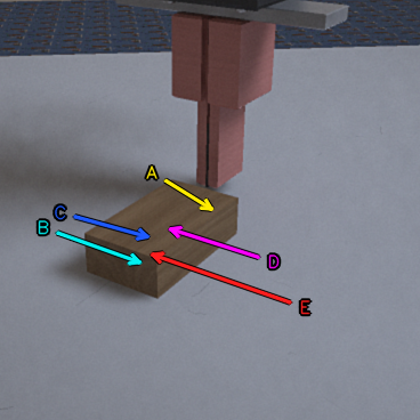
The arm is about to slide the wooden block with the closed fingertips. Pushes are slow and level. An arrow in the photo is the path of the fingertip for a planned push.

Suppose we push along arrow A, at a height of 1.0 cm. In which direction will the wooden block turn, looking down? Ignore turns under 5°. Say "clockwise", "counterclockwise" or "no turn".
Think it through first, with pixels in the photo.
The push goes from [165, 180] to [211, 208].
In the photo, it goes mostly right.
The center of mass is at [165, 233].
The push's line passes above the center of mass.
Pushing right, above the center of mass, turns it clockwise.
Answer: clockwise
